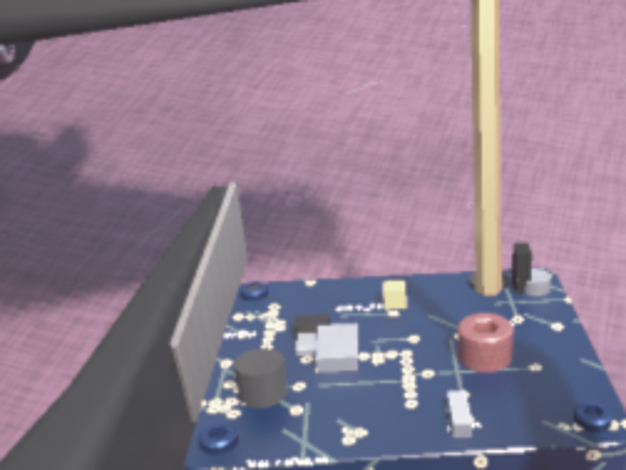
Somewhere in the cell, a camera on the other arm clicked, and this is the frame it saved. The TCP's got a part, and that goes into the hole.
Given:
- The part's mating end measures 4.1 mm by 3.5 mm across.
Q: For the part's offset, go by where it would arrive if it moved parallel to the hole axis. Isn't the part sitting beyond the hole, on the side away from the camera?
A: No
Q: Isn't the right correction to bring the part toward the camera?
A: No
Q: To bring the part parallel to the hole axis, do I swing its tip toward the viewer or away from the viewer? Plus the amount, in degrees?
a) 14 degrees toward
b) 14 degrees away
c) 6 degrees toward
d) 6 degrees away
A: d
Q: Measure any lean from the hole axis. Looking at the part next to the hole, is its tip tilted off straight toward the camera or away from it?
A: Its tip is tilted off toward the camera.
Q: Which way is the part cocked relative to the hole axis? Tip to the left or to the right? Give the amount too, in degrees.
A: right, 1 degree
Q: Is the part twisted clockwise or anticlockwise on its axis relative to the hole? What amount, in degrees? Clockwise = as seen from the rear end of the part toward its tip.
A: Can't tell exactly from this view: probably between 36 degrees clockwise and 9 degrees anticlockwise. I'd look again from closer, or from another side.
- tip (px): (488, 291)
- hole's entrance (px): (485, 325)
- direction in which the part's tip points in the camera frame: [0.05, 0.95, 0.31]
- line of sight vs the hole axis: 60 degrees
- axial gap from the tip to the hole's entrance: 6.9 mm
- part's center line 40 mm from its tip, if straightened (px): (491, 32)
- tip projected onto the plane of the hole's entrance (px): (488, 329)
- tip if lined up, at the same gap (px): (485, 288)
